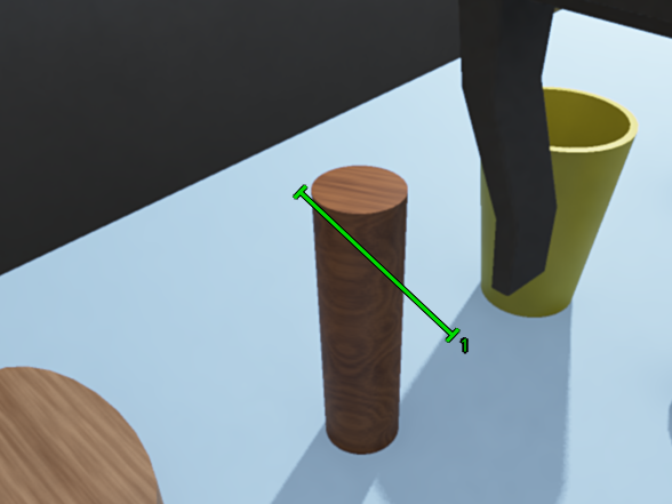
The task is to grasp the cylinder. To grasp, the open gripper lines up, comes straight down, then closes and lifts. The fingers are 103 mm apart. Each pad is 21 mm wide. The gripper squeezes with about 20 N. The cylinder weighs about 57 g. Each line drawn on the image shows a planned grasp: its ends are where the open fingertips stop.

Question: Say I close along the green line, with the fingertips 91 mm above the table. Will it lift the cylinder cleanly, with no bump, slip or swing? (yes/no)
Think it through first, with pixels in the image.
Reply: Open fingertips: [300, 191] and [452, 335]
Way in: clear.
The fingers overlap it by 27 mm from their tips.
Width at the pads: 31 mm
Once gripped, the pads press on it head-on.
Weight: about 57 g
Center of mass: [361, 323], 3 mm horizontally from the middle of where it's gripped
The pads can hold that.
Answer: yes
